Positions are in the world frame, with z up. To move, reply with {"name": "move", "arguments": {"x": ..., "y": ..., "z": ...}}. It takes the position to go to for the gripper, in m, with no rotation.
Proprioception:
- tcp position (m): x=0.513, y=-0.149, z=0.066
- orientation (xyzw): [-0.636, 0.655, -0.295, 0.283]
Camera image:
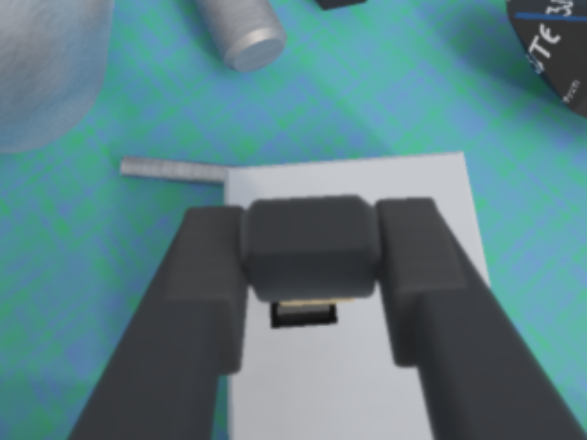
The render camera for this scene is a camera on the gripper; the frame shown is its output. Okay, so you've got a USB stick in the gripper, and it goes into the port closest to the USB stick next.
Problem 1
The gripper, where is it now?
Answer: x=0.513, y=-0.149, z=0.066
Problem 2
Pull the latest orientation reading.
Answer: [-0.636, 0.655, -0.295, 0.283]
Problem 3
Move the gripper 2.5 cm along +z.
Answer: {"name": "move", "arguments": {"x": 0.513, "y": -0.149, "z": 0.091}}
